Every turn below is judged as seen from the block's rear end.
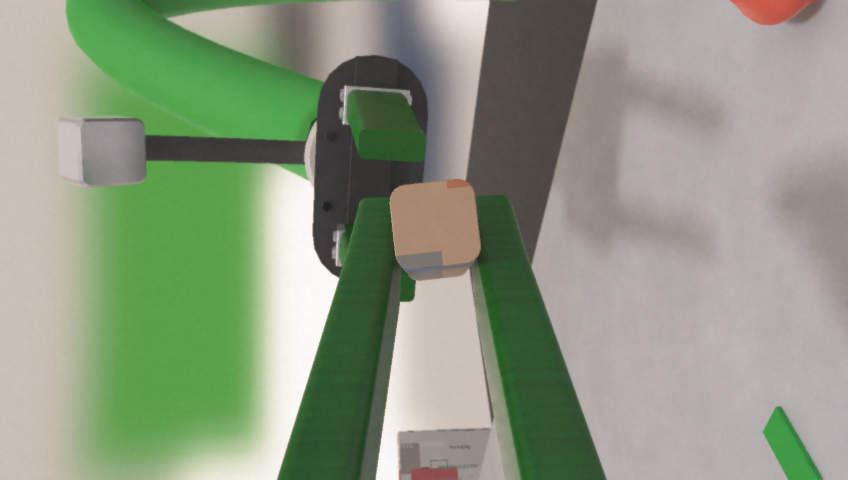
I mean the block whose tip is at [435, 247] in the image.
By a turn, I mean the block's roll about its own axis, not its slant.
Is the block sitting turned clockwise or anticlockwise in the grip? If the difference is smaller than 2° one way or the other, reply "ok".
anticlockwise

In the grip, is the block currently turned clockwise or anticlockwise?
anticlockwise
